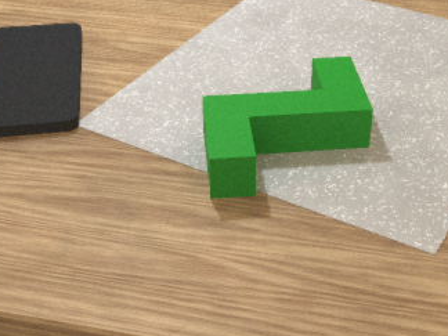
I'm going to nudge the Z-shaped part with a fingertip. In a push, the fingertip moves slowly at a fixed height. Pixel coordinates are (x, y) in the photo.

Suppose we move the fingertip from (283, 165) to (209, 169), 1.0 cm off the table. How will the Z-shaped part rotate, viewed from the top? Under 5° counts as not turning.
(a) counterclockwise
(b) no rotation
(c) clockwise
c
